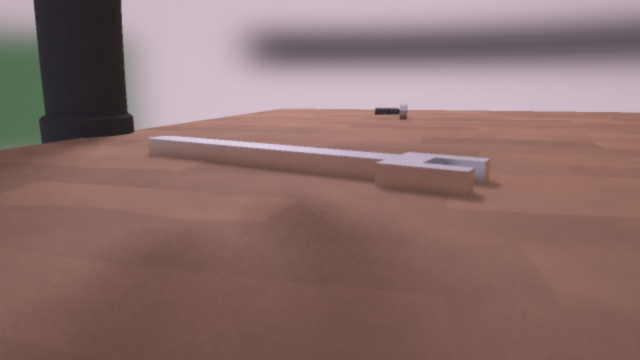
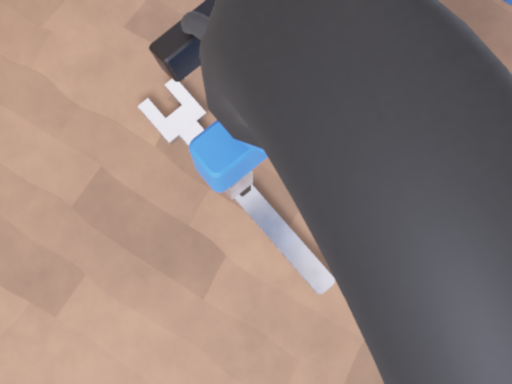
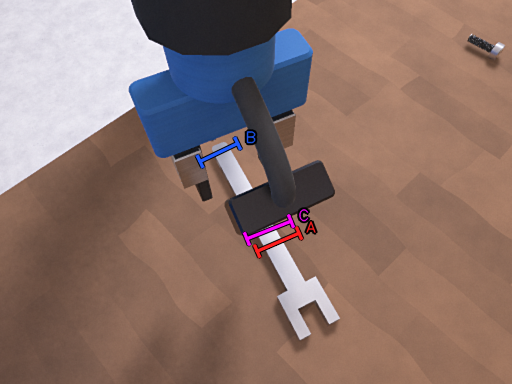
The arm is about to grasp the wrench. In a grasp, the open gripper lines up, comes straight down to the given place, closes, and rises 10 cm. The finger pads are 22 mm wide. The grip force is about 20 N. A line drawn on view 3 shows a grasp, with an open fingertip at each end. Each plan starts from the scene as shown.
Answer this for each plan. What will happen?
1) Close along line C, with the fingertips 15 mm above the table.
The fingers miss it, and close on air.
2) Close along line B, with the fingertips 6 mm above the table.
It swings in the fingers, since they grip too far from its center of mass.
